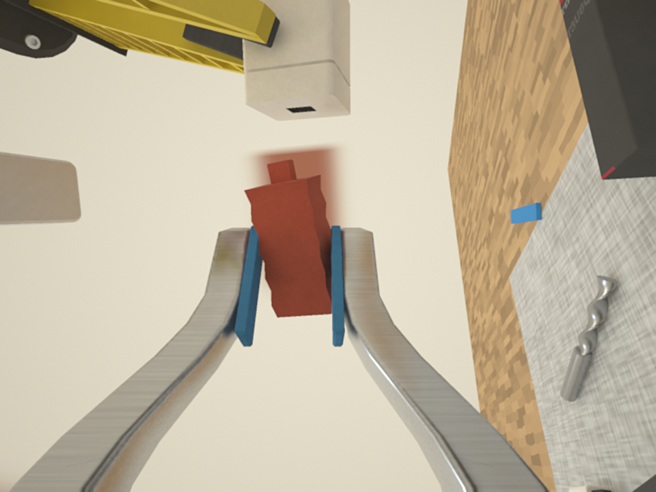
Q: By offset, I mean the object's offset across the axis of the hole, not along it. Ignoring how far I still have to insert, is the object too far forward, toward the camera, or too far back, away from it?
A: It's too far back.
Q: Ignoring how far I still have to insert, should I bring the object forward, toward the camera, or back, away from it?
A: I should bring it forward.
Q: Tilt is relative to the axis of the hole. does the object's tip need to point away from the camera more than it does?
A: yes
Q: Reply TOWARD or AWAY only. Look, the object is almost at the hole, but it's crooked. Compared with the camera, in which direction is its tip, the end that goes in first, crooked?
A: TOWARD
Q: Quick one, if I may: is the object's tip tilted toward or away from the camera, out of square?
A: Toward
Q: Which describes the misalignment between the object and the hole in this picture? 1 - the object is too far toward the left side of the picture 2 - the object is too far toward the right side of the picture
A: 1
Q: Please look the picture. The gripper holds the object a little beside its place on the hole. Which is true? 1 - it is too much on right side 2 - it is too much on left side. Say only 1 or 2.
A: 2
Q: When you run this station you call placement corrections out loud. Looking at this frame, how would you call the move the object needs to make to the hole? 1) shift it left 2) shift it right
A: 2
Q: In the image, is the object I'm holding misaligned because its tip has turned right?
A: No
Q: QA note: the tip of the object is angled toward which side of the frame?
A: Left
